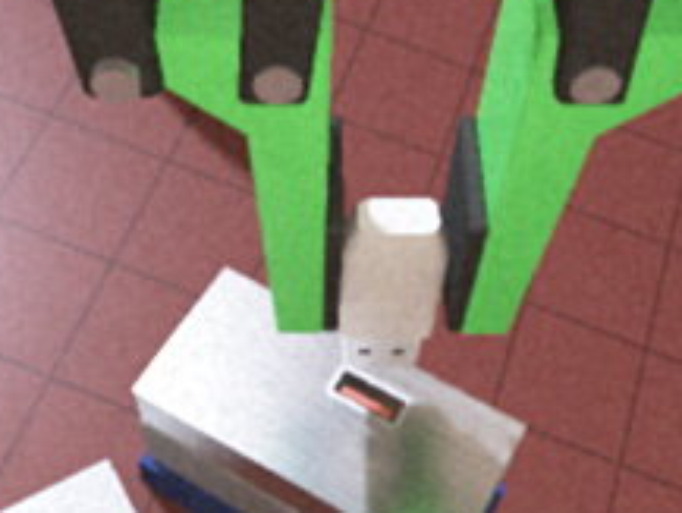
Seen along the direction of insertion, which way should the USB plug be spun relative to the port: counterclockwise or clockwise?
It should be spun clockwise.
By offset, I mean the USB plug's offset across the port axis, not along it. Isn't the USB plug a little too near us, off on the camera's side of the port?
No
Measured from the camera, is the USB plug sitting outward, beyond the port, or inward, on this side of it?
Outward
